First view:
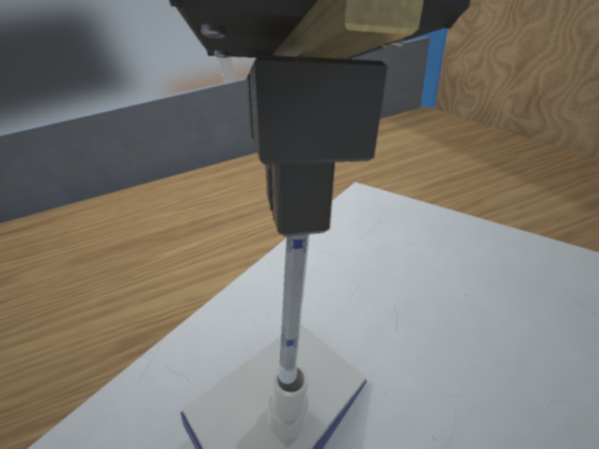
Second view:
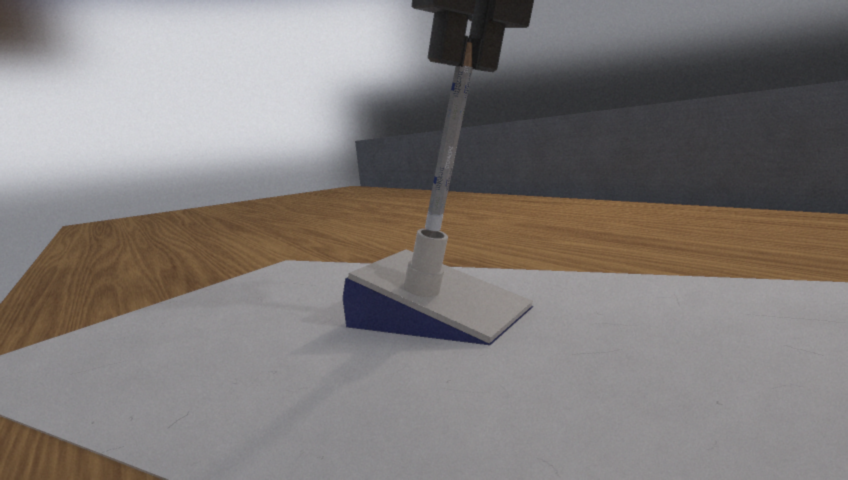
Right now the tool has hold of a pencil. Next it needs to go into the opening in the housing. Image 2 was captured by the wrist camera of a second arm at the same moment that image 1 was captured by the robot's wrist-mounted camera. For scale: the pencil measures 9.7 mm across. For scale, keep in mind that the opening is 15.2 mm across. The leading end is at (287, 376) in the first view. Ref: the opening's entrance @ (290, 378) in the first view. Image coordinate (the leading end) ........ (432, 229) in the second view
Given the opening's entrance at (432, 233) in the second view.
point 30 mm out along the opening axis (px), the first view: (294, 340)
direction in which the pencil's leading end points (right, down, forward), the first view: [-0.07, 0.90, 0.44]
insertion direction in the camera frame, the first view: [-0.08, 0.90, 0.43]
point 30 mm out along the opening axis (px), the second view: (442, 187)
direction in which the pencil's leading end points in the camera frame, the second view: [-0.18, 0.92, 0.34]
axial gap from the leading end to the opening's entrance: 1.9 mm
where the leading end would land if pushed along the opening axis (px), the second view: (431, 232)
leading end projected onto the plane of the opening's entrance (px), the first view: (287, 378)
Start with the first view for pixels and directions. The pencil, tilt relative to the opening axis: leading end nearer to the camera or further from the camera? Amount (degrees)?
0 degrees
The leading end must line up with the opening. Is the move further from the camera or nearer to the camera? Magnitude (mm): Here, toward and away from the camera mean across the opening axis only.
0.2 mm further
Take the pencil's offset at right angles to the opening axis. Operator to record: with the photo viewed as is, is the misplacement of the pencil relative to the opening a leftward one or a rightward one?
Leftward
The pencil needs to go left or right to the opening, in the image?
Right
